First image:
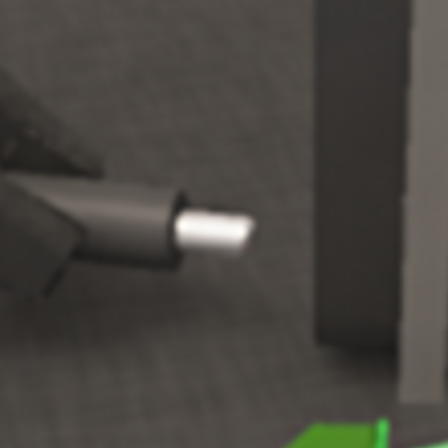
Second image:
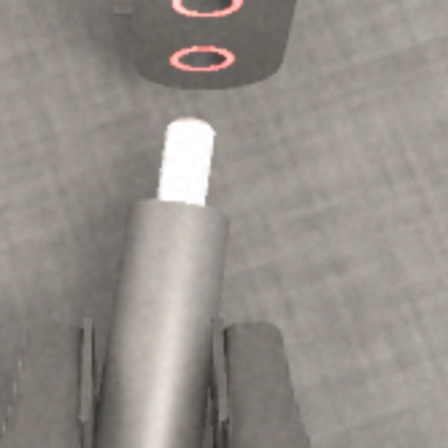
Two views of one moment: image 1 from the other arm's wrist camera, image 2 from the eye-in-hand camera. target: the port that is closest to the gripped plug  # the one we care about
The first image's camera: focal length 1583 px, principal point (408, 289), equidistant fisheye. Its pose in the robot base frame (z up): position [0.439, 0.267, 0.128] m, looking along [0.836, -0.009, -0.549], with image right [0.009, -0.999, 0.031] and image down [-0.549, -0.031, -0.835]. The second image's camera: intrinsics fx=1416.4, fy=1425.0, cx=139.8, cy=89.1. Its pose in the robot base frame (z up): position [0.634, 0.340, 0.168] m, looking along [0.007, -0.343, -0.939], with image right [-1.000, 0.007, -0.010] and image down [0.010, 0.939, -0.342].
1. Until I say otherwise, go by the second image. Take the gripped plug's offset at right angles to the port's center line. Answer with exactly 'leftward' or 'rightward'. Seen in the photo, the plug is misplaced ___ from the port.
leftward

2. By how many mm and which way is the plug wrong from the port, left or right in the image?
1.4 mm left

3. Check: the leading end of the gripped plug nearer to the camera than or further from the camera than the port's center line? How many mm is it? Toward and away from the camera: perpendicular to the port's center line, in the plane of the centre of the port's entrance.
nearer, 3.5 mm

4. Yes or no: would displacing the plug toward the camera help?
No

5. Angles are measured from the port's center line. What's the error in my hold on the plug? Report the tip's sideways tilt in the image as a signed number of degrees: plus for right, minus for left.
8.7°

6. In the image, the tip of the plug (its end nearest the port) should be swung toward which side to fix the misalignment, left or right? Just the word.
left

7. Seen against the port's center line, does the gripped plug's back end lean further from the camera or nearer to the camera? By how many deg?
0.0°
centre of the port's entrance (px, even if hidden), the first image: (318, 267)
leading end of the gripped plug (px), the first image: (252, 239)
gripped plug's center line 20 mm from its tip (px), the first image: (118, 224)
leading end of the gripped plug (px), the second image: (191, 123)
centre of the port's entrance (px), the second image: (202, 59)
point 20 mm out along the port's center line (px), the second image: (205, 220)
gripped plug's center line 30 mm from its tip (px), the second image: (155, 381)
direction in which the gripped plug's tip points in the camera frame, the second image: [0.14, -0.93, 0.33]
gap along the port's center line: 9.3 mm
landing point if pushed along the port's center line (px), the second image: (190, 48)
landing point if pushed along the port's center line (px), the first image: (318, 241)
